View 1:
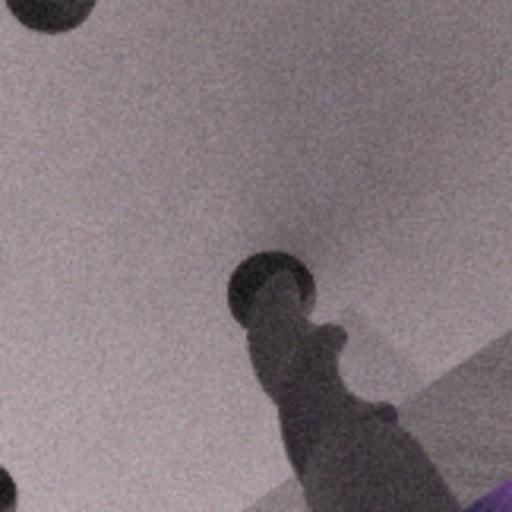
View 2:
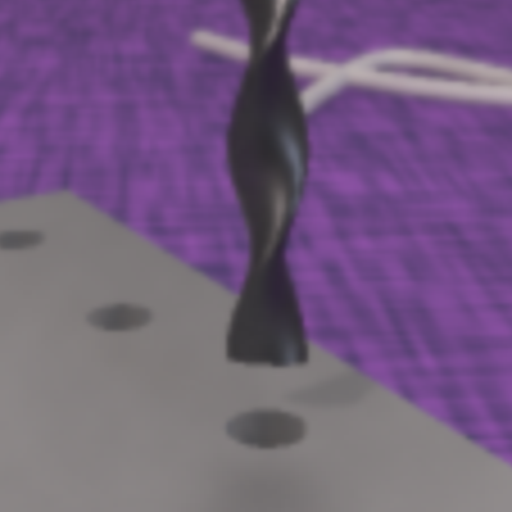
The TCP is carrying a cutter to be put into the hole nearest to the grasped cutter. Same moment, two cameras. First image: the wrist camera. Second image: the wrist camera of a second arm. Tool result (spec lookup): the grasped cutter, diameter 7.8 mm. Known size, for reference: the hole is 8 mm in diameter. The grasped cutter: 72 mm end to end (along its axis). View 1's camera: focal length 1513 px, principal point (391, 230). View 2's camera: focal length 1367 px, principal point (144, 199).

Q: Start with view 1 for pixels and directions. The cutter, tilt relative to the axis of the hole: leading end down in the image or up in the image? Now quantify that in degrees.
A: 0°
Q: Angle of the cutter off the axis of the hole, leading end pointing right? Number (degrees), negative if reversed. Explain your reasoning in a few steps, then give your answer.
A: Leading end at (280, 312)
30 mm back along its center line: (338, 425)
If it were straight, that would be at (283, 425)
The difference has a component of 54.9 px right
At about 15.18 px/mm, that's 54.9 / 15.18 = 3.6 mm
Its rear end leans asin(3.6 / 30) = 7° that way, so its leading end points left
Answer: -7
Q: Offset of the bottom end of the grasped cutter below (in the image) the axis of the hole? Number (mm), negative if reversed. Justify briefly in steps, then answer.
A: Leading end at (280, 312), hole at (271, 294)
Gap along the axis ≈ 6.8 mm
Pushed straight in, it lands at (279, 294)
Its miss has a component of 0.3 px up in the image
Scale that way ≈ 10.86 px/mm
Offset = 0.3 / 10.86 = 0.0 mm
Answer: 0.0
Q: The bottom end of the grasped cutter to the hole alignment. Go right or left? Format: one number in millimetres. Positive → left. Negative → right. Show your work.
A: Leading end at (280, 312), hole at (271, 294)
Gap along the axis ≈ 6.8 mm
Pushed straight in, it lands at (279, 294)
Its miss has a component of 7.7 px right
Scale that way ≈ 11.2 px/mm
Offset = 7.7 / 11.2 = 0.7 mm
Answer: 0.7
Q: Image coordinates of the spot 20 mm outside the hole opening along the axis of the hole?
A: (272, 355)
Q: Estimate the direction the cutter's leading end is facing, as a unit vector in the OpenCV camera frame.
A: [-0.20, -0.20, 0.96]
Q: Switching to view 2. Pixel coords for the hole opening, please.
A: (266, 428)
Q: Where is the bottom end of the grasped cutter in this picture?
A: (266, 360)
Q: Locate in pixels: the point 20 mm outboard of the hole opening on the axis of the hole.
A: (265, 231)
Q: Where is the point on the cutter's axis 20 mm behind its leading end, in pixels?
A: (267, 152)
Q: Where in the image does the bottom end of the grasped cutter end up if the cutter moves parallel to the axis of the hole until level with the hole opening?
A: (266, 425)
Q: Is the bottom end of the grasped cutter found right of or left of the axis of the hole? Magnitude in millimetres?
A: 0.0 mm
